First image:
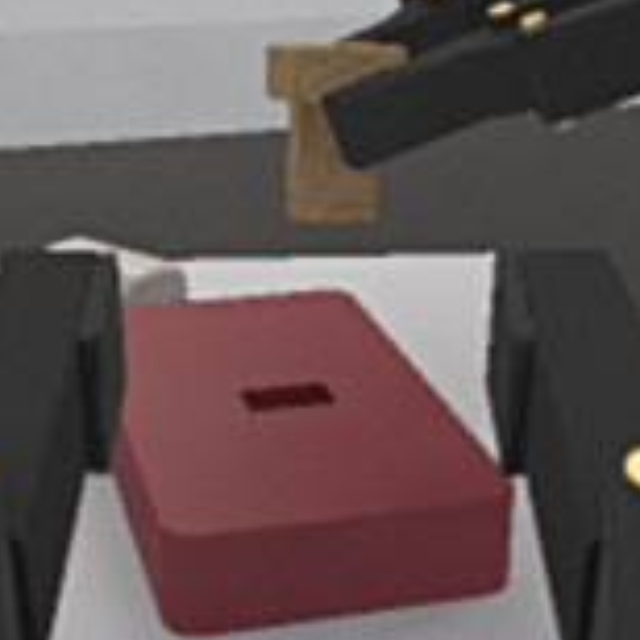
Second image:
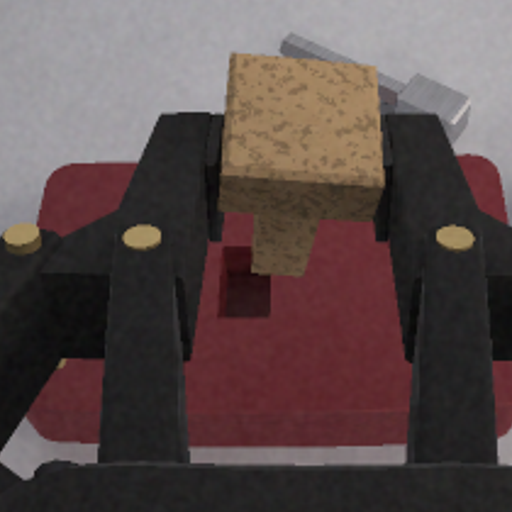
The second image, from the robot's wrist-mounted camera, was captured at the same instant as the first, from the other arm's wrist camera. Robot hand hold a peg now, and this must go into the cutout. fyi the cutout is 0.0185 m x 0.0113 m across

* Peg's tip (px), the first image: (330, 221)
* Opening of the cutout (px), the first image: (287, 397)
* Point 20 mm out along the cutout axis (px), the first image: (287, 306)
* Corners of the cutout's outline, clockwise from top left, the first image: (237, 390), (323, 381), (338, 403), (250, 413)
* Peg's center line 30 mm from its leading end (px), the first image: (333, 72)
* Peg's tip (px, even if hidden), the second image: (277, 237)
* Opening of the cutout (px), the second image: (245, 281)
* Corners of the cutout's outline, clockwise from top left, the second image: (221, 246), (271, 246), (269, 318), (217, 318)
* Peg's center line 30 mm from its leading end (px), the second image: (299, 135)
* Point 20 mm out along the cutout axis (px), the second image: (236, 229)
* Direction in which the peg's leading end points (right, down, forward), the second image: [-0.12, 0.59, 0.80]
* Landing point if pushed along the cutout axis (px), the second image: (287, 327)
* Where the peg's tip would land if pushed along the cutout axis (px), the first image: (328, 373)

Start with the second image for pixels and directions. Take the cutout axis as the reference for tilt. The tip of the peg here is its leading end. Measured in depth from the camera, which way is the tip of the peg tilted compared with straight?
Away from the camera

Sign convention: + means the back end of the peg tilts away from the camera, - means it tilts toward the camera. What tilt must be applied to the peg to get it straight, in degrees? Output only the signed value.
+5.0

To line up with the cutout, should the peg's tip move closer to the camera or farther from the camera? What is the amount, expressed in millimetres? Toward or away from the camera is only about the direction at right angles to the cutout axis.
Farther, 13 mm

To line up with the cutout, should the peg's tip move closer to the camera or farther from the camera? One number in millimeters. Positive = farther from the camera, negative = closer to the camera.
13

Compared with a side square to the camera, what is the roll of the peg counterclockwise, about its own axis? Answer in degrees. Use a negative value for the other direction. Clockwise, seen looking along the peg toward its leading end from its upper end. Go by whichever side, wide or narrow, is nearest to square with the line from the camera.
9.4

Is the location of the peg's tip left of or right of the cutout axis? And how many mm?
Right, 8 mm

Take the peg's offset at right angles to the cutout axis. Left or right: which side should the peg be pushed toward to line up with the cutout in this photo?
left

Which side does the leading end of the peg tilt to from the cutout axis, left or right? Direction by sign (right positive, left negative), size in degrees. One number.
-9.1

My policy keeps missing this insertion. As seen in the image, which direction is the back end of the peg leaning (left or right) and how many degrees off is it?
Right, 9.1 degrees

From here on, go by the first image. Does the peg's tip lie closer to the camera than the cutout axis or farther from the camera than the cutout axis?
Farther

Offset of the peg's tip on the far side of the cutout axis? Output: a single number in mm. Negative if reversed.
12
